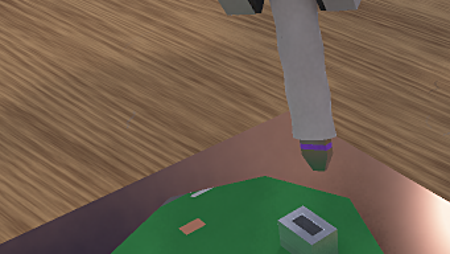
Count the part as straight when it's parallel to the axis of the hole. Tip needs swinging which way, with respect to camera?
Away from the camera.
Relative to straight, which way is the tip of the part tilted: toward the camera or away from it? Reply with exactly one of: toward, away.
toward
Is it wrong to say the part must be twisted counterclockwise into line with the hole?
Yes
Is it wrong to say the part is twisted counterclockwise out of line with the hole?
No
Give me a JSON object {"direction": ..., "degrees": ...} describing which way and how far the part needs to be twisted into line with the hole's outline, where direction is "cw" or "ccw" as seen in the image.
{"direction": "cw", "degrees": 18}
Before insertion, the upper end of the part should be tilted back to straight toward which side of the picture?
Right
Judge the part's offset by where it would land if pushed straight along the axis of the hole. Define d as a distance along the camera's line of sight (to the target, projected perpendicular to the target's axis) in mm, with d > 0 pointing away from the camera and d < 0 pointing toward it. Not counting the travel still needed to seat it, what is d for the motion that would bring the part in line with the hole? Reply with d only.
-1.6
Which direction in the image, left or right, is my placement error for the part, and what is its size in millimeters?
Right, 2.9 mm
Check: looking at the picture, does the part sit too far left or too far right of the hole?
Too far right
